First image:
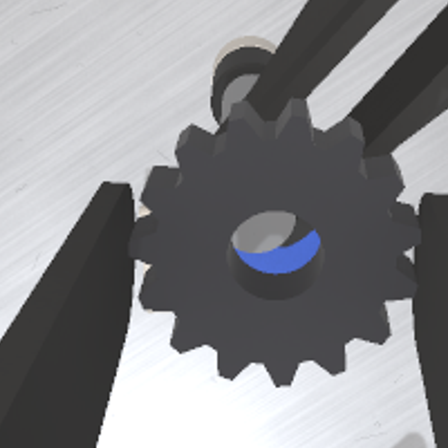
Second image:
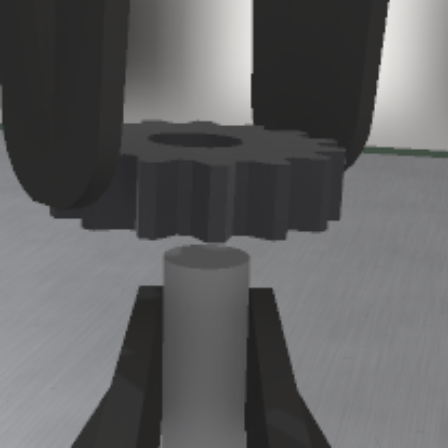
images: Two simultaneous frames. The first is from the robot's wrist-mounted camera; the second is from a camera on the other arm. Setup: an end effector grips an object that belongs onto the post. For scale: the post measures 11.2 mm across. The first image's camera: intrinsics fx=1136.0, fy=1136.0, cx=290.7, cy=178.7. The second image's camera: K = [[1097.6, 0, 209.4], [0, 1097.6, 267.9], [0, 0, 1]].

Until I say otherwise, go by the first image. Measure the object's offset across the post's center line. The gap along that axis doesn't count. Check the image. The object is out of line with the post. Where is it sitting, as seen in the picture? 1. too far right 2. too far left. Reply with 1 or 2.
1
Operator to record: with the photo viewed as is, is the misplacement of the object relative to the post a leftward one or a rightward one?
Rightward
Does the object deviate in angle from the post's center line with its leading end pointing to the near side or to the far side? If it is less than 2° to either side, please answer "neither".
neither
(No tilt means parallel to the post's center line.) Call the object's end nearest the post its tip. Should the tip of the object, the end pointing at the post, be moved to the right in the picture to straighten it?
No
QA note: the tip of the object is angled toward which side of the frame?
Right
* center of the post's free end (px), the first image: [255, 215]
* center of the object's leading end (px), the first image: [276, 231]
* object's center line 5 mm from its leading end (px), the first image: [275, 245]
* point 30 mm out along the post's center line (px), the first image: [258, 304]
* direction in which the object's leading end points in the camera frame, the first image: [0.00, -0.32, 0.95]
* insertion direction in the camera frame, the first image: [-0.04, -0.31, 0.95]
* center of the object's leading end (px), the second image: [192, 207]
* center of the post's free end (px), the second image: [206, 256]
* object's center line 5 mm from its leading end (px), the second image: [194, 168]
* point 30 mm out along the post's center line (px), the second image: [211, 17]
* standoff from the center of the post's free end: 7 mm
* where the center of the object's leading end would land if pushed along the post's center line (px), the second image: [191, 260]
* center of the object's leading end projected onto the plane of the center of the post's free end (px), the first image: [274, 214]
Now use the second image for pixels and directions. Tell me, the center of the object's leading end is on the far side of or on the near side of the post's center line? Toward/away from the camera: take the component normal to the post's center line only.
near side
